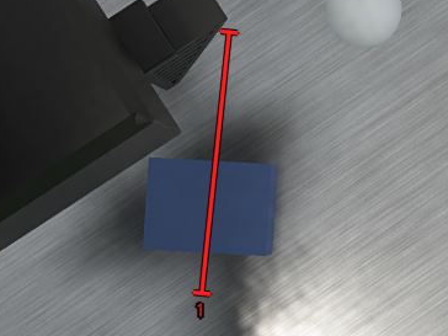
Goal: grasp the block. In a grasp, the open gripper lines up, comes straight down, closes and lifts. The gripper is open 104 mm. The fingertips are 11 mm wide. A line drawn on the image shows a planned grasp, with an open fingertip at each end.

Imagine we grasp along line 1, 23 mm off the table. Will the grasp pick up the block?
Yes.
